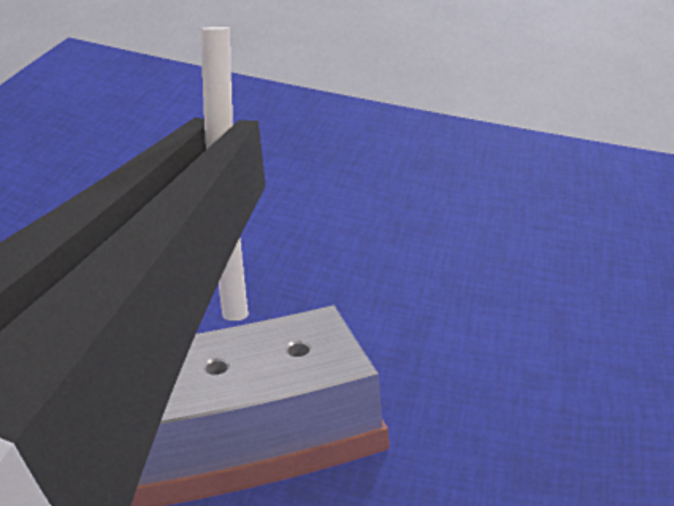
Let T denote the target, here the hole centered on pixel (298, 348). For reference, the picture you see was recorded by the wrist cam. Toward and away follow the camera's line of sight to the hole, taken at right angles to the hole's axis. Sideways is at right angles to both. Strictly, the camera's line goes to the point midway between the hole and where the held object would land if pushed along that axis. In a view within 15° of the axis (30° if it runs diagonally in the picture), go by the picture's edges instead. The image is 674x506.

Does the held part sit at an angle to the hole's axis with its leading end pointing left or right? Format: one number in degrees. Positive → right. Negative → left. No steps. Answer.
-3
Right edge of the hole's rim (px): [309, 347]
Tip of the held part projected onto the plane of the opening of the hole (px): [253, 401]
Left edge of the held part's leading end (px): [222, 315]

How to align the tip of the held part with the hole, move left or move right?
Right

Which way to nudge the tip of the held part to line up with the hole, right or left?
Right

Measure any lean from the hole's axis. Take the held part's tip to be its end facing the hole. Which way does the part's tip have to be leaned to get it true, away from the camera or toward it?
Away
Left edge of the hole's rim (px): [287, 350]

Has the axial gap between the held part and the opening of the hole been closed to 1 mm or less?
No
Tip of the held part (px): [235, 314]
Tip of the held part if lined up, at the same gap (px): [286, 265]
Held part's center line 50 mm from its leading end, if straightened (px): [206, 123]
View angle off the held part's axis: 60°

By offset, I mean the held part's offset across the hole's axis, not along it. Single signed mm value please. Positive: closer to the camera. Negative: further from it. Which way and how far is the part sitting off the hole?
20.9
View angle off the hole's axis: 51°
